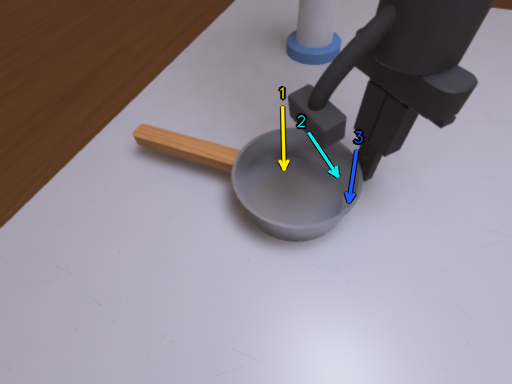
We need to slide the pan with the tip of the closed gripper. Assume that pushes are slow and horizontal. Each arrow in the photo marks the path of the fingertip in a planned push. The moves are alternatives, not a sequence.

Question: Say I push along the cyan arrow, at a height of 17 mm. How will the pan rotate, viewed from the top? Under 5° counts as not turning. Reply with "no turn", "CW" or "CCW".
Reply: CW

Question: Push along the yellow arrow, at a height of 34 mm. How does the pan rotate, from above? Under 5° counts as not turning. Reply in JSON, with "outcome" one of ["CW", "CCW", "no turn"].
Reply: {"outcome": "no turn"}

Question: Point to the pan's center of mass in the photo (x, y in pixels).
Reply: [283, 184]
